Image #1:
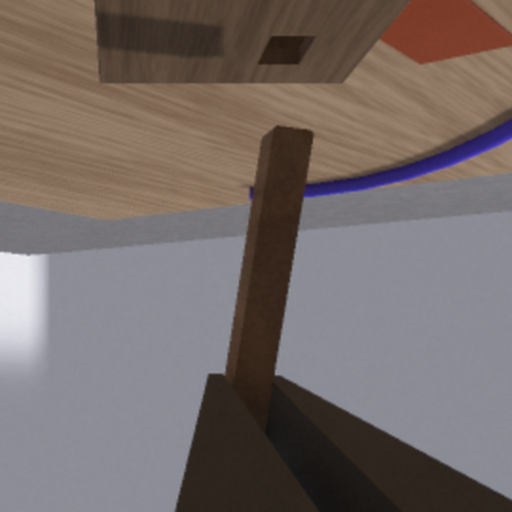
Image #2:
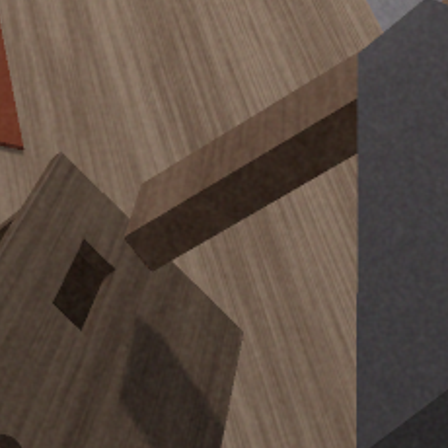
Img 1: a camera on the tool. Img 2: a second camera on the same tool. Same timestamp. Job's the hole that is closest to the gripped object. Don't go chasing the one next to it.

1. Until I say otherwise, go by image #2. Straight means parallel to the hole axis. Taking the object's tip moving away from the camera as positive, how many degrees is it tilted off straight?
-9°
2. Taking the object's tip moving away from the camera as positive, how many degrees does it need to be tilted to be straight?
9°
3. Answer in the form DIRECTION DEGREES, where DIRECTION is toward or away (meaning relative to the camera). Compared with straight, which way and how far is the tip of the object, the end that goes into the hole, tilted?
toward 9
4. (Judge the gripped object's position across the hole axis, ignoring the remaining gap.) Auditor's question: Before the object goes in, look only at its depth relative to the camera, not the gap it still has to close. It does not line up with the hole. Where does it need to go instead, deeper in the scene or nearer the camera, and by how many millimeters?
Nearer the camera, 2.6 mm
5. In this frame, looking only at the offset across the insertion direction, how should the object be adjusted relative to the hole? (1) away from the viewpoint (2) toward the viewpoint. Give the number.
2
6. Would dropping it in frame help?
Yes
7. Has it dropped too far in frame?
No
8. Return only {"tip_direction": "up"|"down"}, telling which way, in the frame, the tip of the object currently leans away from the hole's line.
{"tip_direction": "up"}
